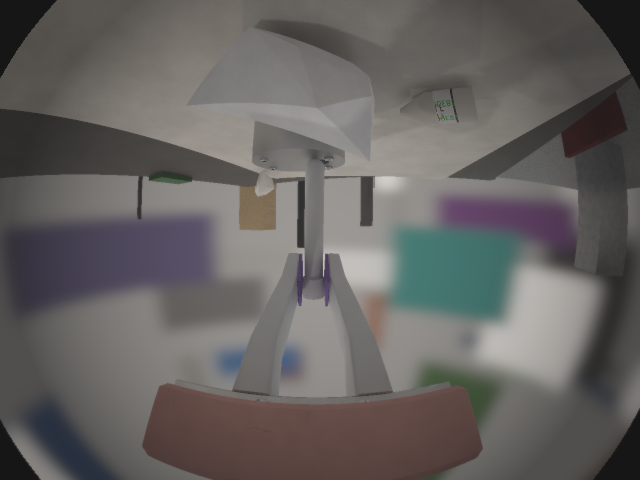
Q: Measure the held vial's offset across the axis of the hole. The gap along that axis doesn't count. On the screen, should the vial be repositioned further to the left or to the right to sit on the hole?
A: It should be repositioned further to the right.
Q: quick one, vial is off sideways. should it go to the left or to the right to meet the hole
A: to the right
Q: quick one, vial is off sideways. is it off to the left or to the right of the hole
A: to the left
